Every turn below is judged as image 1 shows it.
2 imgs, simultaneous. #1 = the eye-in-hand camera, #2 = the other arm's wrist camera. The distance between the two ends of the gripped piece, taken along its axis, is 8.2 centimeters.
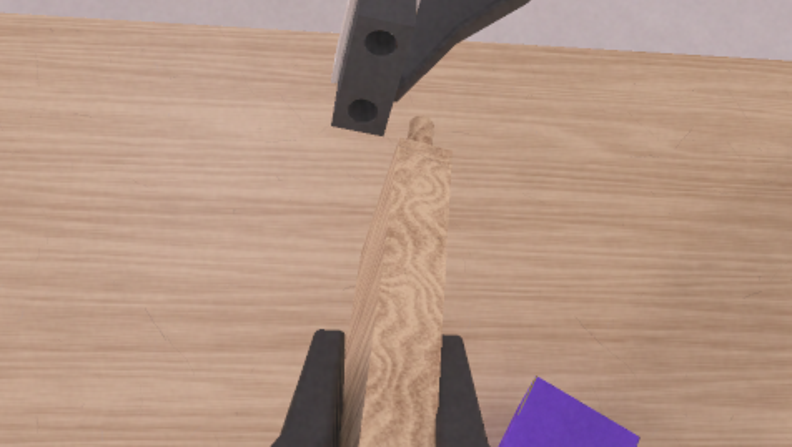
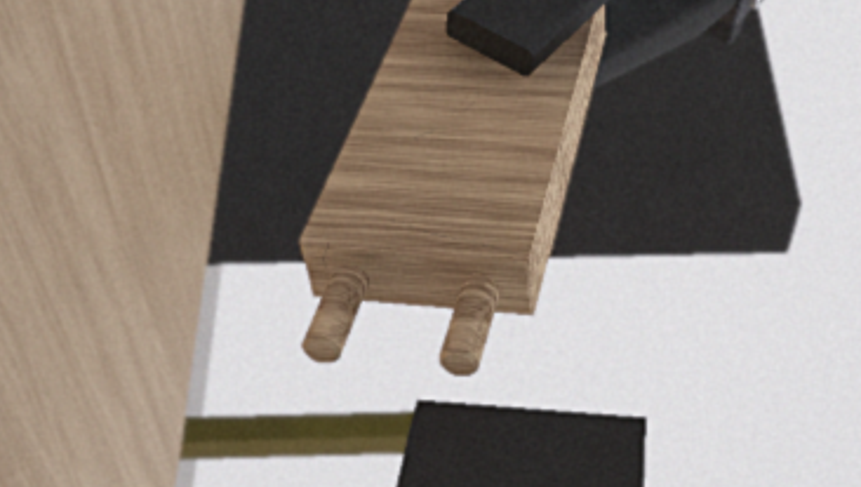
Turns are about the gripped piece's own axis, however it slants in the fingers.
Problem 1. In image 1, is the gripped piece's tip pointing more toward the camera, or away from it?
away
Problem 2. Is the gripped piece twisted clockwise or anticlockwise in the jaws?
clockwise
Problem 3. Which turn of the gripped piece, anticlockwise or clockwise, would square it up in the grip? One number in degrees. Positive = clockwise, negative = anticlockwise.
-13
